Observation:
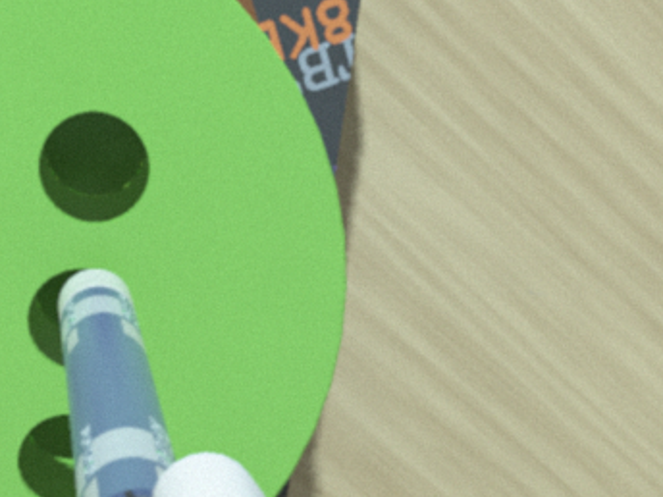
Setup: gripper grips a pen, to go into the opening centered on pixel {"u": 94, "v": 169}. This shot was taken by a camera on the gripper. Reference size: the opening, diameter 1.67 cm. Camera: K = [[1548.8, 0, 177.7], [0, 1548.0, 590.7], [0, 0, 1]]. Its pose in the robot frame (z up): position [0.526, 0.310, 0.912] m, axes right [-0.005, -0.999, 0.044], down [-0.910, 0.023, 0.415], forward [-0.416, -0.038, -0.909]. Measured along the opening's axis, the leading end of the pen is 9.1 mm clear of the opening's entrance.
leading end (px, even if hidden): (95, 304)
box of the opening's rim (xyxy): [38, 111, 150, 225]
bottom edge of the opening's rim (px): (95, 225)
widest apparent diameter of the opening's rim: 114 px
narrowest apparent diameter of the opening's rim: 111 px
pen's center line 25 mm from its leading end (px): (103, 351)
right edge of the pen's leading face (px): (125, 303)
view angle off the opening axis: 9 deg
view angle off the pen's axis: 15 deg
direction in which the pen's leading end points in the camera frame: [-0.09, -0.42, 0.90]
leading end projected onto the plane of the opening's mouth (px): (95, 289)
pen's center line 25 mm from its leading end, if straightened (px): (94, 350)
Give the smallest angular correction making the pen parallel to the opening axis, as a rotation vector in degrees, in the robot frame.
[-3, 0, 0]
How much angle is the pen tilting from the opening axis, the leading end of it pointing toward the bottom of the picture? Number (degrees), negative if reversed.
0
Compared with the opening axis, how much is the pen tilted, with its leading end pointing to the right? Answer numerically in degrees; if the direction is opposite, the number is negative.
-3
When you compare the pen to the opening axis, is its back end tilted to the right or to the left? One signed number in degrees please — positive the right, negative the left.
3
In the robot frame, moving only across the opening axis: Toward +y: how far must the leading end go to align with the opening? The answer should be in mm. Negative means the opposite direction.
-0.3
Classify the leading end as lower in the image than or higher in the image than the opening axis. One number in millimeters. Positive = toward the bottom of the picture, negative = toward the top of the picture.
18.1
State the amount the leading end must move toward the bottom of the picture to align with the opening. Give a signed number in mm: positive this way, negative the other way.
-18.1
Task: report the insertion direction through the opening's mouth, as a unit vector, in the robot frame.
[0.00, 0.00, -1.00]
